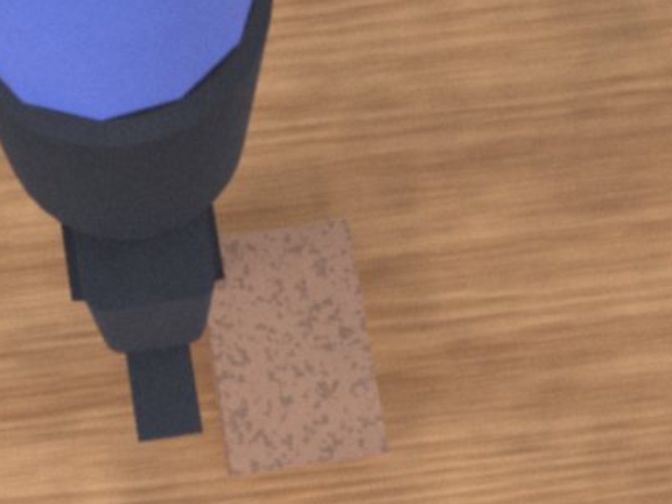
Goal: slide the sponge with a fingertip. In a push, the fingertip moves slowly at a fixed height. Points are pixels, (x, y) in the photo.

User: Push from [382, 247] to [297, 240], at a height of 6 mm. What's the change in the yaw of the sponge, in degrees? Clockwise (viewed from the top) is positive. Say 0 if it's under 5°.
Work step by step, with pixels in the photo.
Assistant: In the photo, it goes mostly left.
The center of mass is at [286, 351].
The push's line passes above the center of mass.
Pushing left, above the center of mass, turns it counterclockwise.
Answer: -22
